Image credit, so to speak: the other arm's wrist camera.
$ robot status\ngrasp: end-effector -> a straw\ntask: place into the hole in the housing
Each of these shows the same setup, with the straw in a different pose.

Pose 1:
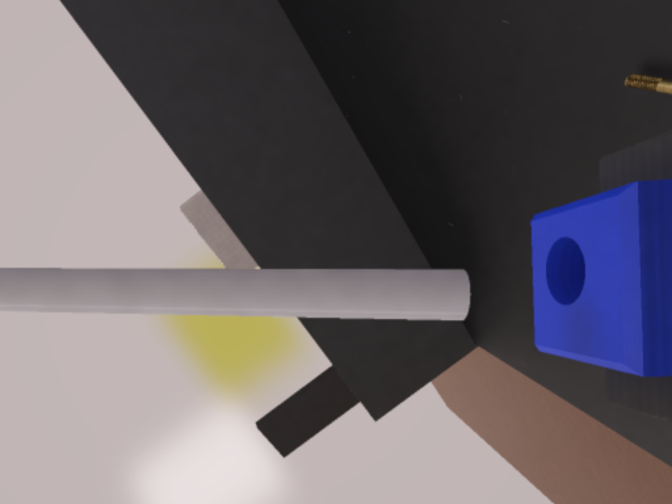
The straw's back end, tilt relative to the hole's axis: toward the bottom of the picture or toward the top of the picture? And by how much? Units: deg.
3 deg up
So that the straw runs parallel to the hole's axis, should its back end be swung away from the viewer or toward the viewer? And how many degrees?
3 deg toward
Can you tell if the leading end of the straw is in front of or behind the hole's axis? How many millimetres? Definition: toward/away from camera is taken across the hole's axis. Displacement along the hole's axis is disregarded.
2.9 mm in front
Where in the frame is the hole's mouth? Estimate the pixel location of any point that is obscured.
(564, 271)
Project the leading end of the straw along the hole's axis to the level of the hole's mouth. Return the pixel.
(575, 291)
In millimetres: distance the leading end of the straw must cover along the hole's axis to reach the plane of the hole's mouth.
17.2 mm

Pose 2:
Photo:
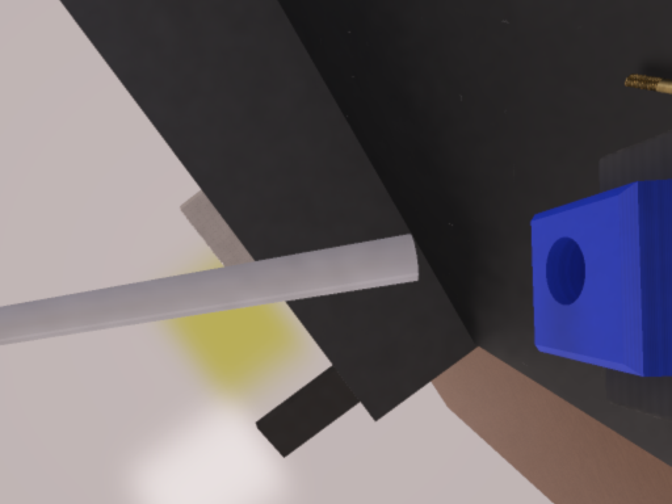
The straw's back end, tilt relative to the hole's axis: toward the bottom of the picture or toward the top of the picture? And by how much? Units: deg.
7 deg down
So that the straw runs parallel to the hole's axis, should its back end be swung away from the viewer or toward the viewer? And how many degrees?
6 deg toward
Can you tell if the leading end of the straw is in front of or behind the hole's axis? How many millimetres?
2.3 mm behind
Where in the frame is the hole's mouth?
(564, 271)
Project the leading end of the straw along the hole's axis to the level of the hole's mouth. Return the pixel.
(556, 251)
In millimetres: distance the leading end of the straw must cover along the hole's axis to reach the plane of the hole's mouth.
23.5 mm

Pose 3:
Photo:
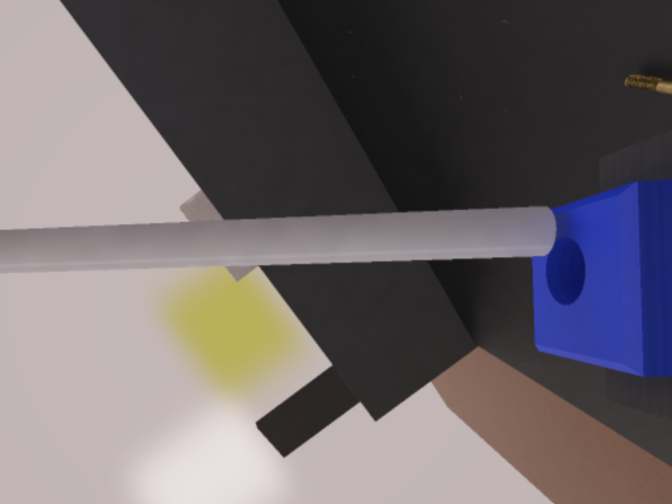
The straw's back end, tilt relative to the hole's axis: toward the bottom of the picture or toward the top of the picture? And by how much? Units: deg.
1 deg up
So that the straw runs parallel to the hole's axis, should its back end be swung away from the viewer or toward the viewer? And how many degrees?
0 deg
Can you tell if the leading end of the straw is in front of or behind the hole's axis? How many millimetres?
1.5 mm behind
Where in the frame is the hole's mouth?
(564, 271)
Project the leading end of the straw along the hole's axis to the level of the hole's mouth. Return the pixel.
(559, 230)
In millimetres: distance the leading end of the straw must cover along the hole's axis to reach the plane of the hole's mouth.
2.6 mm

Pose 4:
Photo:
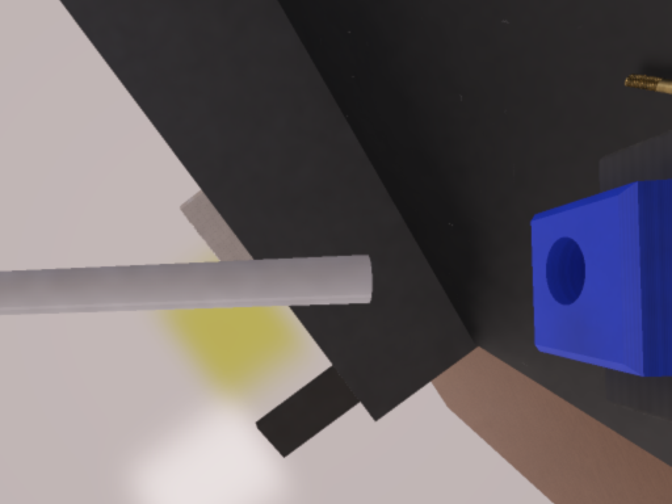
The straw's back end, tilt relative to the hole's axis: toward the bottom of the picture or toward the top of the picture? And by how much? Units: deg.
0 deg
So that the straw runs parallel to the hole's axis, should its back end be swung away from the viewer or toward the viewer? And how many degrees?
0 deg
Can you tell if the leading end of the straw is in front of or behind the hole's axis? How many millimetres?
0.0 mm
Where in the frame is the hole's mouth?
(564, 271)
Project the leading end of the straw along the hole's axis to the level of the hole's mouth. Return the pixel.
(564, 271)
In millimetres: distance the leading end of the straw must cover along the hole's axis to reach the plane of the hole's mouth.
31.6 mm

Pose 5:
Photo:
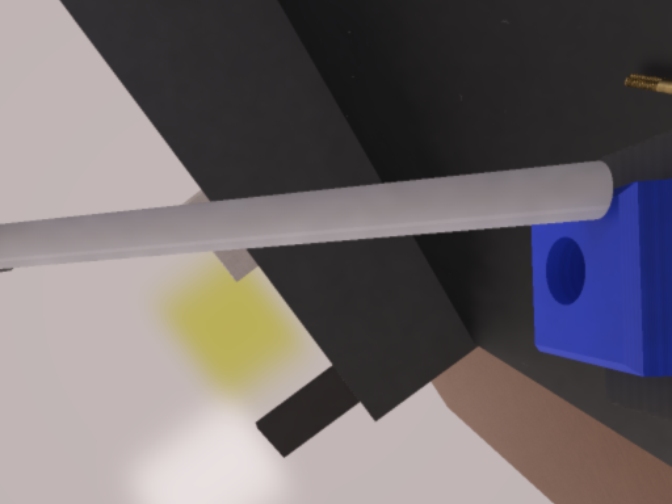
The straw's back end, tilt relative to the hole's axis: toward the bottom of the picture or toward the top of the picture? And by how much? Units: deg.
2 deg down
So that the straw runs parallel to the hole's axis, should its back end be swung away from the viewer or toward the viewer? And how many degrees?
5 deg toward
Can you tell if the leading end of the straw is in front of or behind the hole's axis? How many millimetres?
8.5 mm in front
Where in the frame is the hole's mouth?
(564, 271)
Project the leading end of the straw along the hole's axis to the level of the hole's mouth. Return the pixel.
(600, 190)
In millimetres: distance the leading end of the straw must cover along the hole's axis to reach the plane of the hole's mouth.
0.6 mm

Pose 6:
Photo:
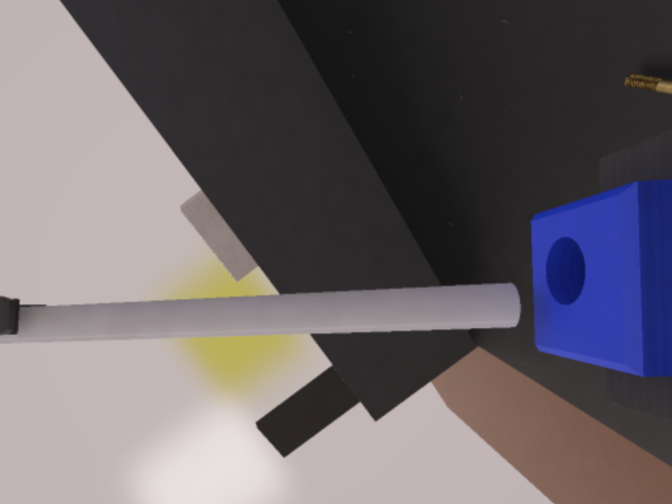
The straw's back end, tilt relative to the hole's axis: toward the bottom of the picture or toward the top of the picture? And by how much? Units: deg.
1 deg down
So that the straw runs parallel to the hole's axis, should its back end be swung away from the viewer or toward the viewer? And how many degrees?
5 deg toward
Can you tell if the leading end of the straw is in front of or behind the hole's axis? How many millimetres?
9.7 mm behind
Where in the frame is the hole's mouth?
(564, 271)
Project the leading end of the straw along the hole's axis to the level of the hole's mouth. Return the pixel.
(535, 304)
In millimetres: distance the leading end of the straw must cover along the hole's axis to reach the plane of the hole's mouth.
4.2 mm

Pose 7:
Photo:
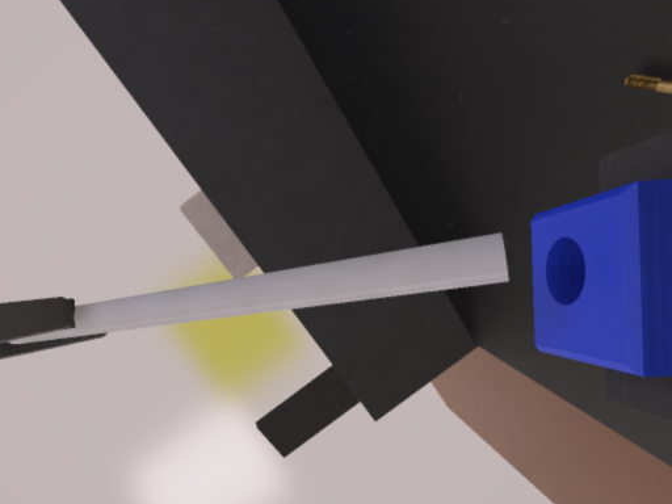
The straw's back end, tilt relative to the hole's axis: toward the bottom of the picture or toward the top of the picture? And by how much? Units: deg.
7 deg down
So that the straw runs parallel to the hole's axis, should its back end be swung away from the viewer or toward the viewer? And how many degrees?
22 deg toward
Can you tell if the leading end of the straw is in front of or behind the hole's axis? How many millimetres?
0.7 mm behind
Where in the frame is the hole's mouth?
(564, 271)
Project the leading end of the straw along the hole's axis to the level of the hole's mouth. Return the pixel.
(561, 254)
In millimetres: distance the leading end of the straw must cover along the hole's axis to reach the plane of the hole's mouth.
9.0 mm

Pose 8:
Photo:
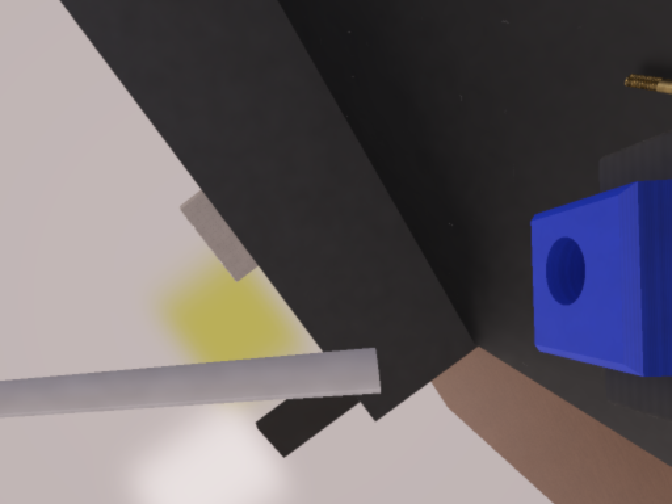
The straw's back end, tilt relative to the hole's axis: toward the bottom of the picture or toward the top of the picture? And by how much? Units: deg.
4 deg down
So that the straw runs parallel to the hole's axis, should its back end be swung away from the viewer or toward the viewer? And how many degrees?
8 deg toward
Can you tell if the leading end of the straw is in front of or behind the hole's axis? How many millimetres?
6.9 mm behind
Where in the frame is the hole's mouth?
(564, 271)
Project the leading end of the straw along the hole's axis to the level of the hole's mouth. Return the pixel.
(549, 366)
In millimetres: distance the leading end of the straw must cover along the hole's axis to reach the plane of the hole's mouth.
29.6 mm
